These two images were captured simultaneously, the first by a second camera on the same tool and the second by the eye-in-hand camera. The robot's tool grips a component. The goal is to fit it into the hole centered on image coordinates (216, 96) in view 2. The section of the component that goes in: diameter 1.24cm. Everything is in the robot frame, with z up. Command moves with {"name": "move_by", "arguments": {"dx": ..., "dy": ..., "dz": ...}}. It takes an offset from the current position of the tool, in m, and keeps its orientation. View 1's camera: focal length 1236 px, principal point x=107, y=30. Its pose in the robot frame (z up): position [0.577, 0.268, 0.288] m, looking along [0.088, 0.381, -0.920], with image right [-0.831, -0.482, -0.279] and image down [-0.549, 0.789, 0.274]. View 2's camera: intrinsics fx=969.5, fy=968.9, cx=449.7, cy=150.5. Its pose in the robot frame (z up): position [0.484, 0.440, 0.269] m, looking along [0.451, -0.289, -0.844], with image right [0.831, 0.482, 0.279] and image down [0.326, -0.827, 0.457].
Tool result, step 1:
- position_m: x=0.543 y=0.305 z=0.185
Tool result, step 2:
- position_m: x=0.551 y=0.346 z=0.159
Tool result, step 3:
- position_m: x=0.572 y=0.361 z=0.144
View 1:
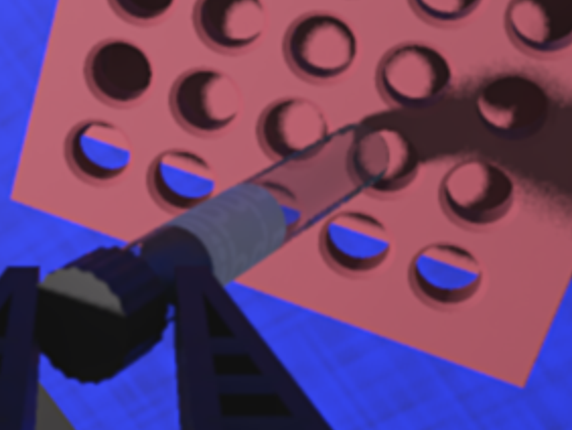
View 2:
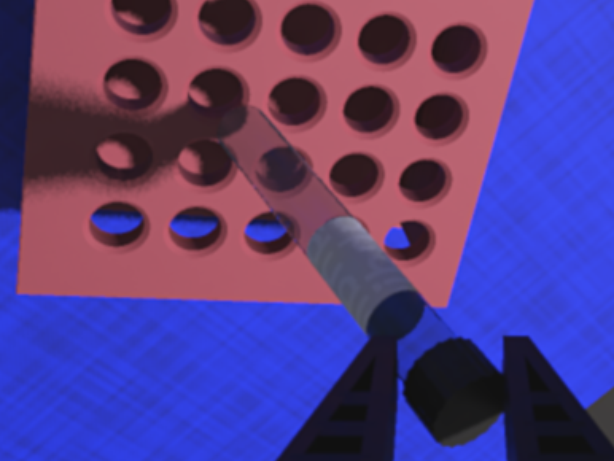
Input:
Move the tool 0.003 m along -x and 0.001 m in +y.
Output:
{"name": "move_by", "arguments": {"dx": -0.003, "dy": 0.001, "dz": 0.000}}
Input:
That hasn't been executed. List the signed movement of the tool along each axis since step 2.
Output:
x=0.021 y=0.015 z=-0.015
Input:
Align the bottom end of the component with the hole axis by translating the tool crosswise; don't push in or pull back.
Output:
{"name": "move_by", "arguments": {"dx": -0.006, "dy": 0.002, "dz": 0.000}}
